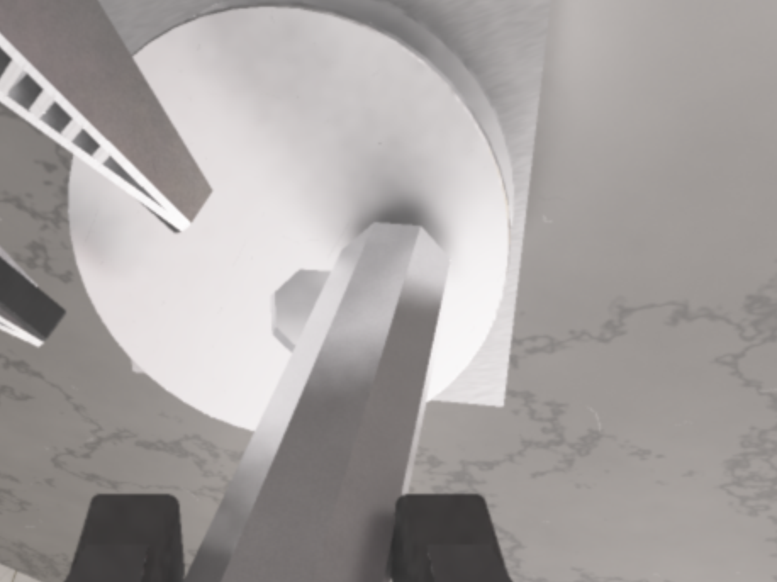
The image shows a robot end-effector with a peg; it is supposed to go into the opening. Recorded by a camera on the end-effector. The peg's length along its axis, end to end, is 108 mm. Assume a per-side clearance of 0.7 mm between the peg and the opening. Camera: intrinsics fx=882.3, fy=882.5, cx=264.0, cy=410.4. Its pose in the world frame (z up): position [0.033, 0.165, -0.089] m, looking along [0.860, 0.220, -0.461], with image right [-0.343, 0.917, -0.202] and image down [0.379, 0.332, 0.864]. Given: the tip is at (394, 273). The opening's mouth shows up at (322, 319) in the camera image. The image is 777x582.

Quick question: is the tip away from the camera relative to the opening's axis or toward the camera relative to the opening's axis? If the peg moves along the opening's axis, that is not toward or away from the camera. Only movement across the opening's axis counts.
Toward
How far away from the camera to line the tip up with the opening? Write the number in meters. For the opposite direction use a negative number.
0.0185
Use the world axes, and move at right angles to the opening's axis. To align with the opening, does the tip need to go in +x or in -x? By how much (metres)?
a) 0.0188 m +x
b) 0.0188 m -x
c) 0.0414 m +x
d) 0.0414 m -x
a
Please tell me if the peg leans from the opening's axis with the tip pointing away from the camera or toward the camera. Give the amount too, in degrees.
0.0°
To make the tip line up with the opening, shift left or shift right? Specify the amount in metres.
Left, 0.0106 m
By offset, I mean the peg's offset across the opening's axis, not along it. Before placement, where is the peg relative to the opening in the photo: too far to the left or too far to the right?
It's too far to the right.
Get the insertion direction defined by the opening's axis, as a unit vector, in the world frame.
[0.41, 0.23, -0.88]
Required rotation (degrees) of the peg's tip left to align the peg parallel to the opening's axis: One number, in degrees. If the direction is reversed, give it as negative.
0.0
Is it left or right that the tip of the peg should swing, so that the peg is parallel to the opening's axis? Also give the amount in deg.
0.0°
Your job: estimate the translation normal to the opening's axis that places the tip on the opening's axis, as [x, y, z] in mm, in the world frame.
[18.8, -7.7, 6.6]
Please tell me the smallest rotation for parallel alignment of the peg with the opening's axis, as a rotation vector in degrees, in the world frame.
[0, 0, 0]
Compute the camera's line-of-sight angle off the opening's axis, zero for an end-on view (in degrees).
29.1°
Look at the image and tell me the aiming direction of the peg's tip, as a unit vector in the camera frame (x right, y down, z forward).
[0.25, -0.53, 0.81]
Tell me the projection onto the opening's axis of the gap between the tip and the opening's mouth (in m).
0.0049 m
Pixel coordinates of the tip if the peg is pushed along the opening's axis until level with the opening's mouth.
(397, 263)
